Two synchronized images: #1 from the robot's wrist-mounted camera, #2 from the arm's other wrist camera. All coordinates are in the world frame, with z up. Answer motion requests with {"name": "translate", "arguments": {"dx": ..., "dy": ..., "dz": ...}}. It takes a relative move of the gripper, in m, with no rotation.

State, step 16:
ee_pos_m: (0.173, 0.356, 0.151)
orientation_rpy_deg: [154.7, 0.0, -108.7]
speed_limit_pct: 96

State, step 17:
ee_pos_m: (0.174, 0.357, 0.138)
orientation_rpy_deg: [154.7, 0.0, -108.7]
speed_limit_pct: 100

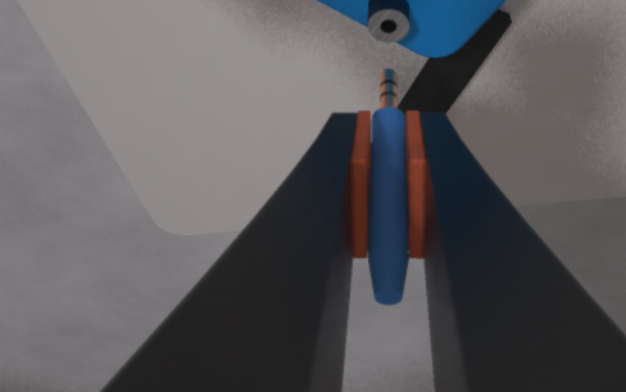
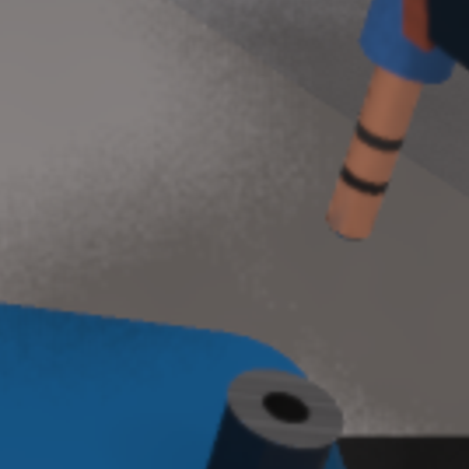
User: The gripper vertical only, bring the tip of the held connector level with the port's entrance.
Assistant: {"name": "translate", "arguments": {"dx": 0.000, "dy": 0.000, "dz": -0.017}}
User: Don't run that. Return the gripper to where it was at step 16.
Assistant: {"name": "translate", "arguments": {"dx": -0.001, "dy": -0.001, "dz": 0.013}}
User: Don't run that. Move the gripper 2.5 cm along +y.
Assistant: {"name": "translate", "arguments": {"dx": 0.000, "dy": 0.025, "dz": 0.000}}
